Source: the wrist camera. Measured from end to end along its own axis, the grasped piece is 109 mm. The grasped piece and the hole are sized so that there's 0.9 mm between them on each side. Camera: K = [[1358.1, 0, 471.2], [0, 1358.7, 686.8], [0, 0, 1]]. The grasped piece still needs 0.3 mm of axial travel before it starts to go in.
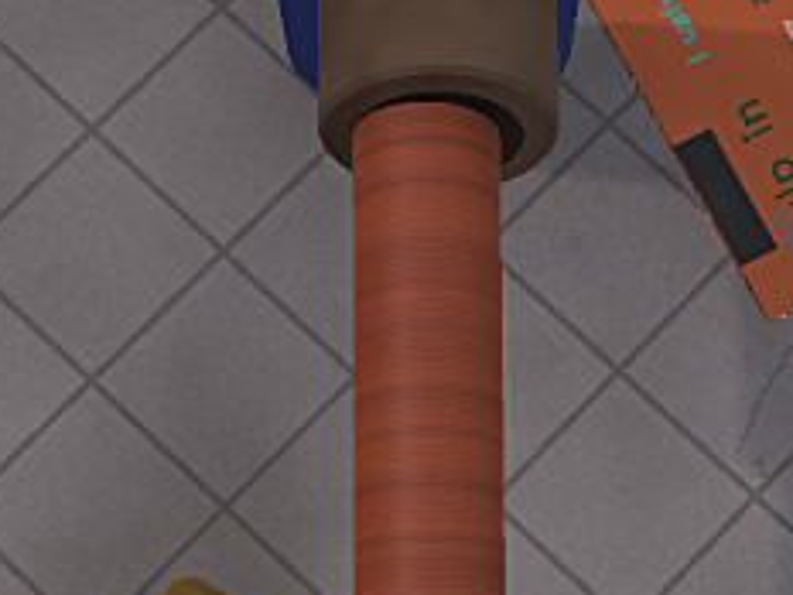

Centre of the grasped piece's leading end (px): x=426, y=139
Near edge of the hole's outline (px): x=438, y=91
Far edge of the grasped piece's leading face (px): x=427, y=172
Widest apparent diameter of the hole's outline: 170 px
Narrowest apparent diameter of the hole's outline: 87 px
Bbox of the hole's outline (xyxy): [353, 92, 523, 179]
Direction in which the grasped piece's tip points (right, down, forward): [-0.01, -1.00, 0.08]
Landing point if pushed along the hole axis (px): x=426, y=134
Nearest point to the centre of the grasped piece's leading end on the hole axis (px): x=439, y=142
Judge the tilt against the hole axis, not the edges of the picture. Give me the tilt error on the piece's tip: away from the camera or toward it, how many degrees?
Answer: Toward the camera, 2°
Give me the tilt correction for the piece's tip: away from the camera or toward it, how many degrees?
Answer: Away from the camera, 2°
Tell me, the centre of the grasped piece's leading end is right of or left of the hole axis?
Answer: Left
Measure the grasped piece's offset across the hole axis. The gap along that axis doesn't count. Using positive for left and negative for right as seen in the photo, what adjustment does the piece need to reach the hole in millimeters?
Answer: -0.9 mm
